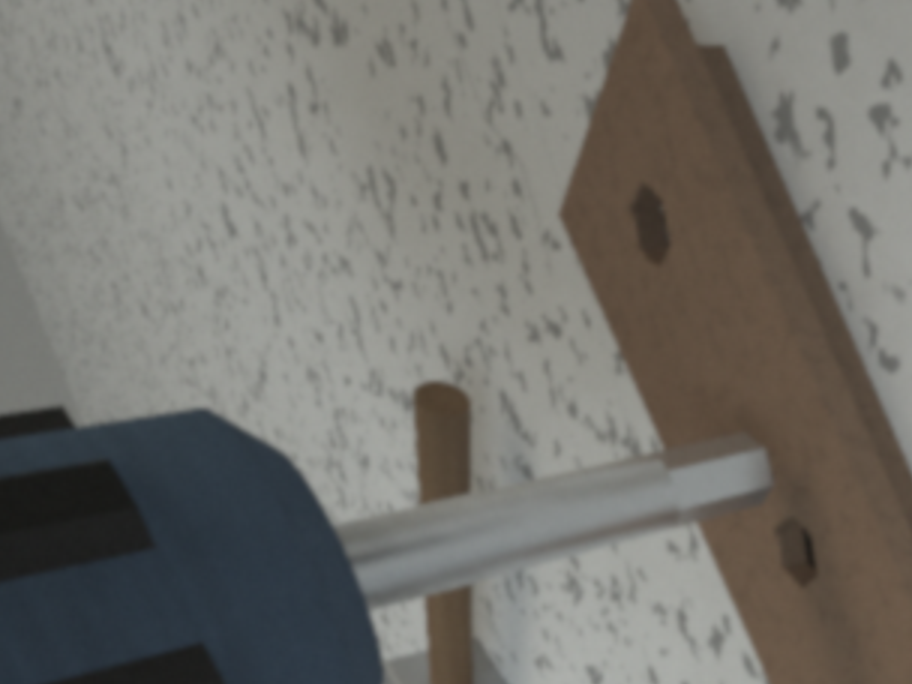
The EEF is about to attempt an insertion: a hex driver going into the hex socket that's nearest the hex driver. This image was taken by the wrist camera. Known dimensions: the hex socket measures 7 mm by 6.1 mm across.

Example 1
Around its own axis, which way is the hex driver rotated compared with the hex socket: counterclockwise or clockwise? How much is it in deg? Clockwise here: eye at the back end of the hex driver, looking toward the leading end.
Counterclockwise, 6 degrees

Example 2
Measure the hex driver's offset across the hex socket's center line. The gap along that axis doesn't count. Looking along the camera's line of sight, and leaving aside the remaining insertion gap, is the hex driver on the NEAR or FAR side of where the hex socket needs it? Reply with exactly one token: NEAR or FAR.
NEAR

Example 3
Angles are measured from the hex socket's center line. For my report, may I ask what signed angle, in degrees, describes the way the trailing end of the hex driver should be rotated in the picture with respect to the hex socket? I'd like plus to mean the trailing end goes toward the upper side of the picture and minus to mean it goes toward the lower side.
+3°

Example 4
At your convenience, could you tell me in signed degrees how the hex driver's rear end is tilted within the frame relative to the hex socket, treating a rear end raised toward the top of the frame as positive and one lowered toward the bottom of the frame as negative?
-3°

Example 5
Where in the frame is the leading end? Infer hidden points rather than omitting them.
[756, 467]

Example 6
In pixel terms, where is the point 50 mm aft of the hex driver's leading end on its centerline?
[112, 628]

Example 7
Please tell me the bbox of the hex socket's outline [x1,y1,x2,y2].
[775, 517, 815, 587]

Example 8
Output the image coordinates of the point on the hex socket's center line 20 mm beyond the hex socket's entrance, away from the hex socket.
[599, 600]

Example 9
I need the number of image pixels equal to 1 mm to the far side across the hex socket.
5.5

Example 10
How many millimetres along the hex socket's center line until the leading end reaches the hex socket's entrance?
3.1 mm

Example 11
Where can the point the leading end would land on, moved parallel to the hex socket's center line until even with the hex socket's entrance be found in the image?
[785, 462]

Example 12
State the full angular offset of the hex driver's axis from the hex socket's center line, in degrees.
3 degrees
